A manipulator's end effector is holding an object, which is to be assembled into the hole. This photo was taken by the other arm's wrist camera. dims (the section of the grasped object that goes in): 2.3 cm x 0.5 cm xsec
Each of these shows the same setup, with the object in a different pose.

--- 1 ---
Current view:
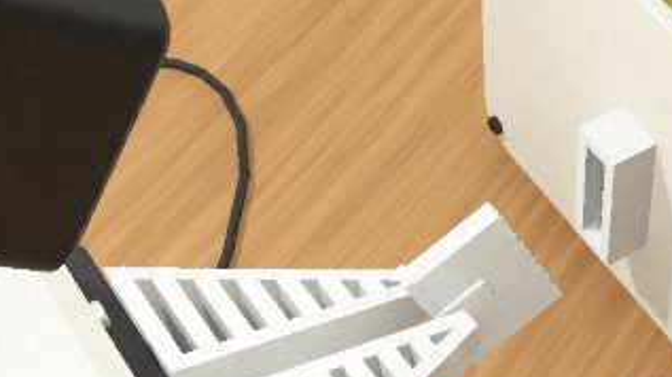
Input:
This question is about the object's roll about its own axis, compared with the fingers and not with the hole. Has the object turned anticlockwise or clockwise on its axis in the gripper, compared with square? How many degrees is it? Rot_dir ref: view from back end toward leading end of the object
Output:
anticlockwise, 10°
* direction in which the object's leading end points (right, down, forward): [0.78, -0.62, 0.03]

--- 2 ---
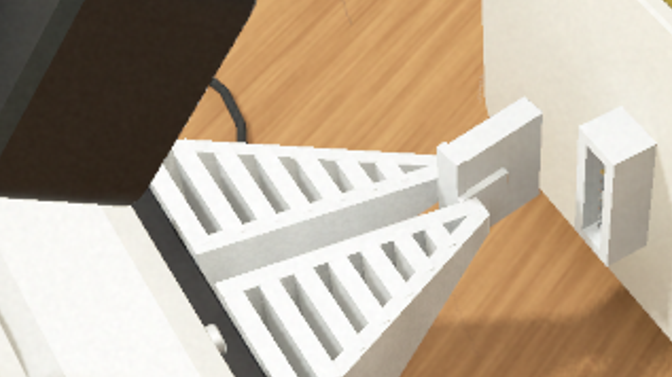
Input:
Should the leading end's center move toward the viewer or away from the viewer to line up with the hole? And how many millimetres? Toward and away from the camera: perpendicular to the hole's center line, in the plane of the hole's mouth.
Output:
toward, 9.5 mm
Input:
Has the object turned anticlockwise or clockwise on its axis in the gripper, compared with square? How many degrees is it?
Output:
0°
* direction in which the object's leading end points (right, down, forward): [0.74, -0.49, 0.46]

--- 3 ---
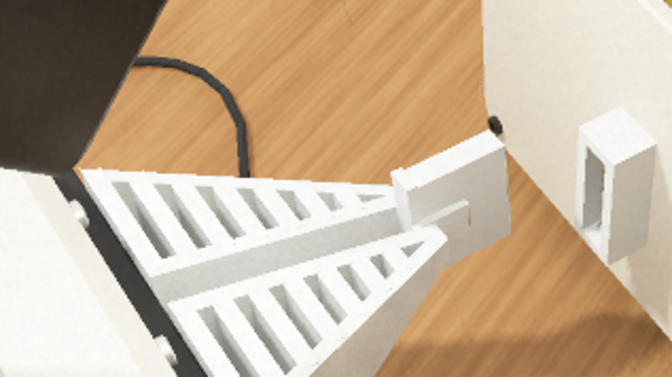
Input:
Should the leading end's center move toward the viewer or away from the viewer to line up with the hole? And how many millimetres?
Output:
toward, 10.0 mm
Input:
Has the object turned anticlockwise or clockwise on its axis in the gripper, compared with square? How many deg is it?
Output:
0°
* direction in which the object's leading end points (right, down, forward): [0.83, -0.42, 0.38]

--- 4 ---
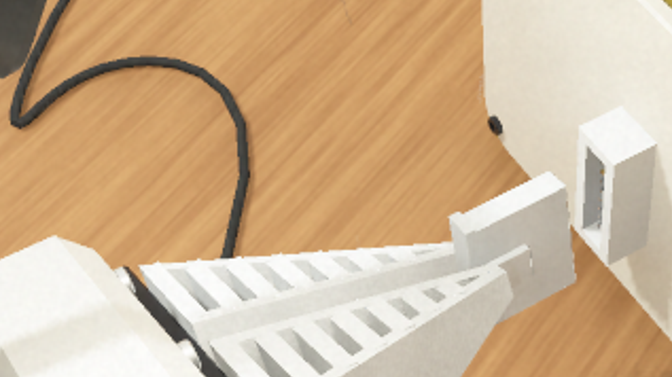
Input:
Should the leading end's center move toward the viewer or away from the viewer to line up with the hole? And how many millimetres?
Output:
away, 2.4 mm
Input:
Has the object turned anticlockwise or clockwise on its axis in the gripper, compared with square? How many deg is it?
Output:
clockwise, 18°
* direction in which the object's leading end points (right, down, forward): [0.83, -0.42, 0.38]

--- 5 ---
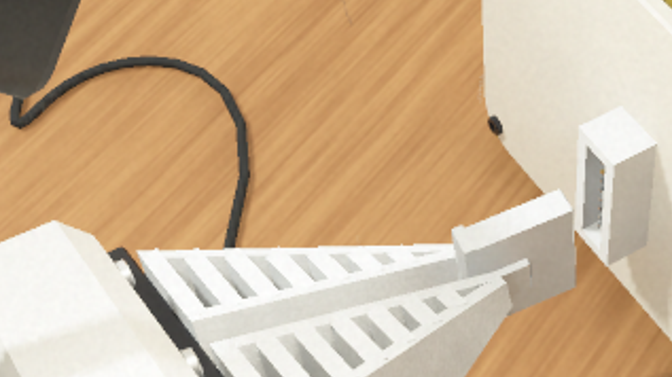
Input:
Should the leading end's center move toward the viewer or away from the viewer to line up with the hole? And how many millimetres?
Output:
away, 3.0 mm
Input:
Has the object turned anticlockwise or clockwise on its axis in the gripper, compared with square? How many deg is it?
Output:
clockwise, 24°
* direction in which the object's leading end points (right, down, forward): [0.90, -0.36, 0.25]

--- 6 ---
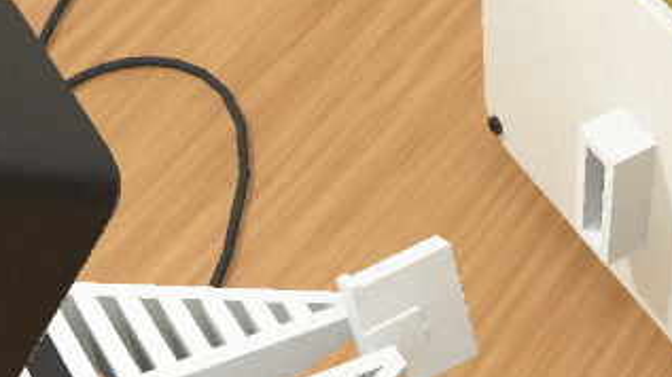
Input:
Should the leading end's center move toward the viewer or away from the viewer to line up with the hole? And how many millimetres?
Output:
toward, 11.1 mm
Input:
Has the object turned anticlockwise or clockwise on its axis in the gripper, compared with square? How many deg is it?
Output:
anticlockwise, 26°
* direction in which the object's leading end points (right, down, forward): [0.81, -0.39, 0.44]

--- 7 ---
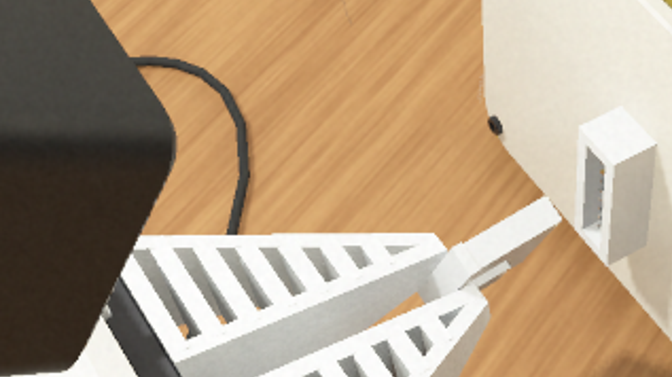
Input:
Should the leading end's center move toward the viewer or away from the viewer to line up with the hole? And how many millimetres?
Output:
toward, 0.1 mm
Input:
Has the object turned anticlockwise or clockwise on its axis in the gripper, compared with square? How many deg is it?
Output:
clockwise, 25°
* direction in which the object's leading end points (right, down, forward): [0.77, -0.44, 0.46]

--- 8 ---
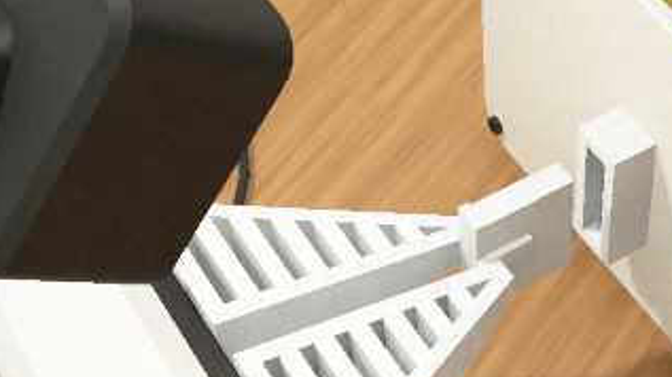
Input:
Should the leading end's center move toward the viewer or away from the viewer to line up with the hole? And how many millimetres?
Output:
0.0 mm
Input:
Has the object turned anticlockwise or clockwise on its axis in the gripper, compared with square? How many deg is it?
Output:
0°
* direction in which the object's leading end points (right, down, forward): [0.83, -0.42, 0.38]
